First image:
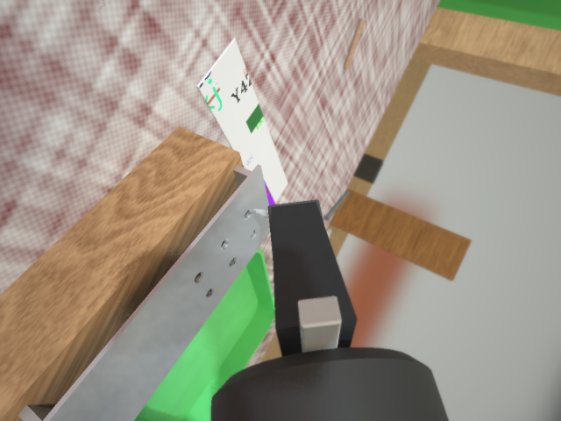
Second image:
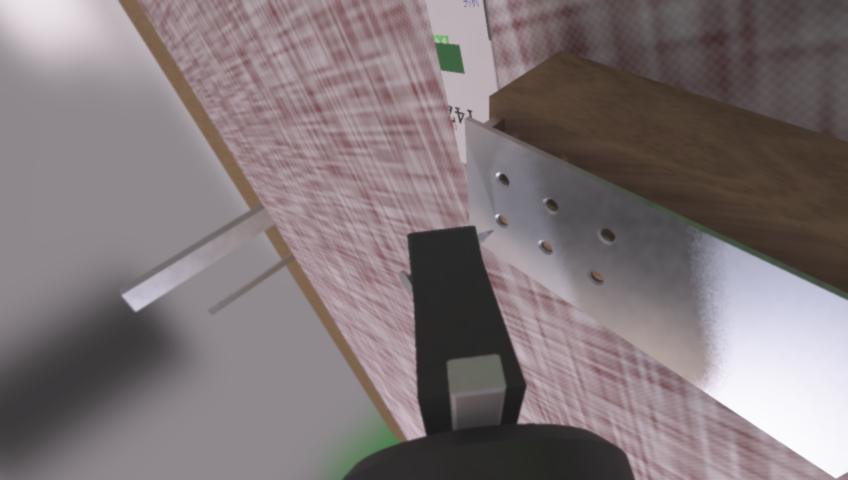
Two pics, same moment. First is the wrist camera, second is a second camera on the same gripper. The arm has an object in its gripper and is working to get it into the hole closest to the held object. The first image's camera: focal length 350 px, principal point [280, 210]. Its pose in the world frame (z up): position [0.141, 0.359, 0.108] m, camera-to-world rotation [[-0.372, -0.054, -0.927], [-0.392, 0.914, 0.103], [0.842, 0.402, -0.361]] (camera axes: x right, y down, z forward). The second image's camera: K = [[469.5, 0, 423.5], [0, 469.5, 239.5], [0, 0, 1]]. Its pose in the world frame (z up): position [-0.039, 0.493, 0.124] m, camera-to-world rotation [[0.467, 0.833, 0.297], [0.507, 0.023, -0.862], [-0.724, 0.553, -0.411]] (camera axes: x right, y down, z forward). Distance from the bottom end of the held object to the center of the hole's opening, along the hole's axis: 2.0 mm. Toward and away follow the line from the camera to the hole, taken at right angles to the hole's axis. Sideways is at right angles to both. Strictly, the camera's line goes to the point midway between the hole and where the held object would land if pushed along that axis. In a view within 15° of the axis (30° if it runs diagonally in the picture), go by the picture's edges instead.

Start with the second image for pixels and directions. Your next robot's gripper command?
Tilt the object's rear end 7.5 degrees toward the bottom of the picture, pivoting on its leading end. Move the object 0.5 mm toward the top of the picture and 3.8 mm toward the viewer. Then guide it straight in.

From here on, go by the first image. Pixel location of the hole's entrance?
[248, 214]

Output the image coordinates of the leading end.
[252, 209]

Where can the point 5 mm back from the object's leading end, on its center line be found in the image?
[263, 213]

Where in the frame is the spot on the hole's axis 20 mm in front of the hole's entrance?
[288, 235]

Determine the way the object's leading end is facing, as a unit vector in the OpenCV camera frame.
[-0.91, -0.33, 0.27]

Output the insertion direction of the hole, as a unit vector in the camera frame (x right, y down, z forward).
[-0.84, -0.40, 0.36]

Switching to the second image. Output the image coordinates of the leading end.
[493, 230]

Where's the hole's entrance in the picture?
[501, 221]

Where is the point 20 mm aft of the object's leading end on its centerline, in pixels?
[442, 260]

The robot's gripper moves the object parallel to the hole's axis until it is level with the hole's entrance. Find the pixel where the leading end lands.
[497, 226]

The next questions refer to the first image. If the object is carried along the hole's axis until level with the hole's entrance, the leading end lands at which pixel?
[248, 207]
